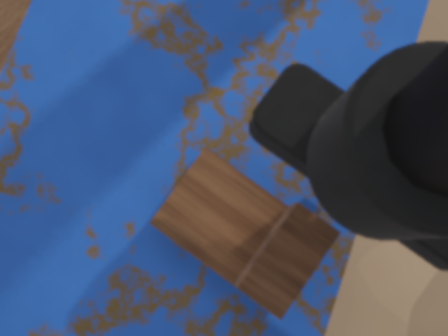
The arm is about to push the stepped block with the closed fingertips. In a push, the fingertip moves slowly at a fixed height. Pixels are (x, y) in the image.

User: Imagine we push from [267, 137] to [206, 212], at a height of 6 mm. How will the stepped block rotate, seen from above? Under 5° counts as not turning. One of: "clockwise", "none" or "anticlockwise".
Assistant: anticlockwise
